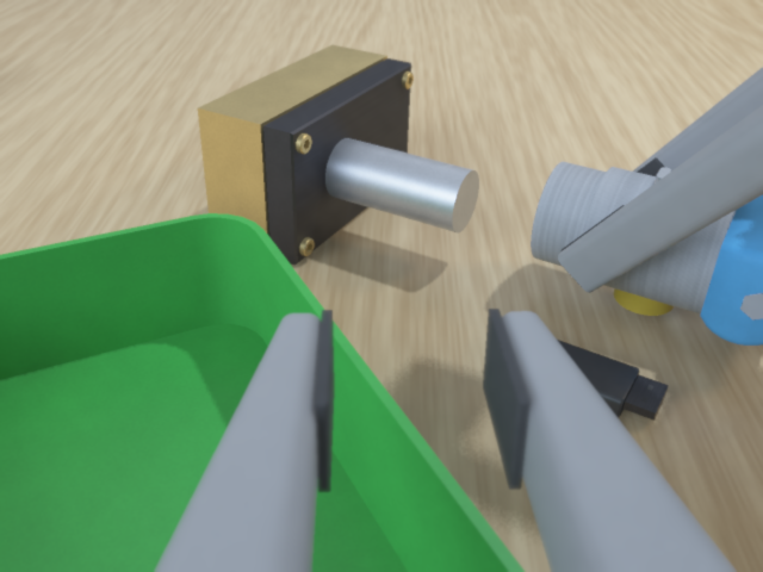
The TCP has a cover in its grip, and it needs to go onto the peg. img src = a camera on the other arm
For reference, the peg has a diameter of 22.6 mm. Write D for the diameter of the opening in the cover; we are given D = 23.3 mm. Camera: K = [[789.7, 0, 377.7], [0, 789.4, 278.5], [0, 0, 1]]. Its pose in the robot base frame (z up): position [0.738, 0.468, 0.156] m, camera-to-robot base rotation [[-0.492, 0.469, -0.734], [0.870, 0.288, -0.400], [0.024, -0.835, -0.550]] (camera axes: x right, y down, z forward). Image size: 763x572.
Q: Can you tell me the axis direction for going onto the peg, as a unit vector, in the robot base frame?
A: [0.00, -1.00, 0.00]

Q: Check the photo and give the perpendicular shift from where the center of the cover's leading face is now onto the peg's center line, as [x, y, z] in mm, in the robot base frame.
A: [9.9, 0.0, 0.2]

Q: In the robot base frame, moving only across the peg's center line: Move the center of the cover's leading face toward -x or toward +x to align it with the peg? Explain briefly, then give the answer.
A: Move toward the bottom of the picture ≈ 4.6 mm, along [0.48, 0.00, -0.88]
Move further from the camera ≈ -8.7 mm, along [-0.88, 0.00, -0.48]
x: 4.6 × 0.48 + -8.7 × -0.88 = 9.9 mm
=> +x

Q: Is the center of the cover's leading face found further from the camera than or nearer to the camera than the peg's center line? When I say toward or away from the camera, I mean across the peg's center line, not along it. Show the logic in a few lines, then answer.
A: Leading end at (549,210), peg at (466,201)
Gap along the axis ≈ 27.0 mm
Pushed straight on, it lands at (477,191)
Its miss has a component of 8.0 px further from the camera
Scale that way ≈ 0.91 px/mm
Offset = 8.0 / 0.91 = 8.8 mm
=> further

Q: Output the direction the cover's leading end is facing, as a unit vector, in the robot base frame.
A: [-0.01, -1.00, 0.00]

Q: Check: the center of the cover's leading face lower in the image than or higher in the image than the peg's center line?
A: higher

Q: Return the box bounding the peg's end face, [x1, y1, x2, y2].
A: [452, 170, 479, 232]

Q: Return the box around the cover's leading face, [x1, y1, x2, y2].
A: [530, 161, 567, 258]

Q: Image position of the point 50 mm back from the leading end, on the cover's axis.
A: (698,250)

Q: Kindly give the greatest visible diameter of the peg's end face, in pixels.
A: 65 px

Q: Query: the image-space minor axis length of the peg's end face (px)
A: 21 px

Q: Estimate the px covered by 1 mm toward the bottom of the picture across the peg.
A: 2.9

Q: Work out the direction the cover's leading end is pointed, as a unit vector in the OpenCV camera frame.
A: [-0.87, -0.29, 0.41]

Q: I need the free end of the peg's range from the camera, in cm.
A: 27.9 cm
